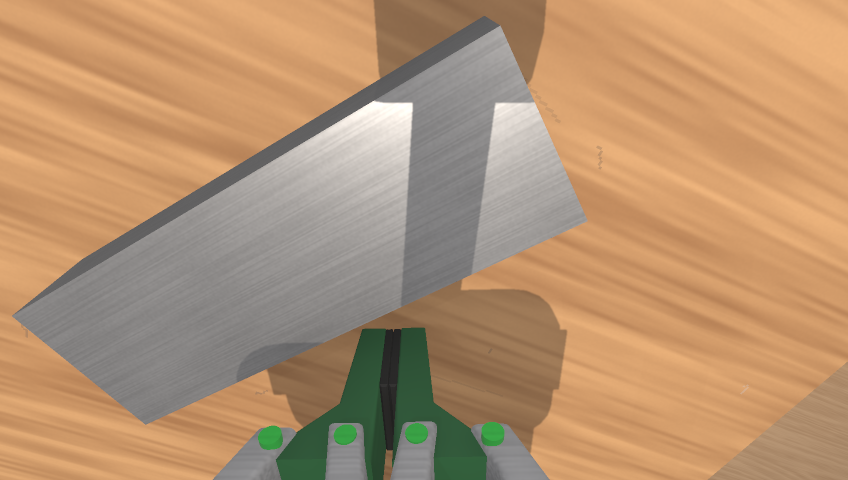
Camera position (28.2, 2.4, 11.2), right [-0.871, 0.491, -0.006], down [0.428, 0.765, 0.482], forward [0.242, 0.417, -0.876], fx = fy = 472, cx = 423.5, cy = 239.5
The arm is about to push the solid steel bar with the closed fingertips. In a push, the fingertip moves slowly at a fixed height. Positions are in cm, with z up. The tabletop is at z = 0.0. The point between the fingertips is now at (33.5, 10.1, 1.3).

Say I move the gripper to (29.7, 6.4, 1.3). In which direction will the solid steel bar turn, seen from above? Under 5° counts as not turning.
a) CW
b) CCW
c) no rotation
b
